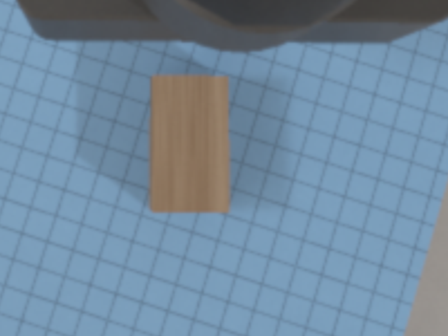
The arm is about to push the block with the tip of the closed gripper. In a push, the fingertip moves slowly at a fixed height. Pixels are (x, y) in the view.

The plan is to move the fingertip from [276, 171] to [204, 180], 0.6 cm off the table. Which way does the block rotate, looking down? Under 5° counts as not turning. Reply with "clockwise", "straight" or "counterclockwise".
clockwise
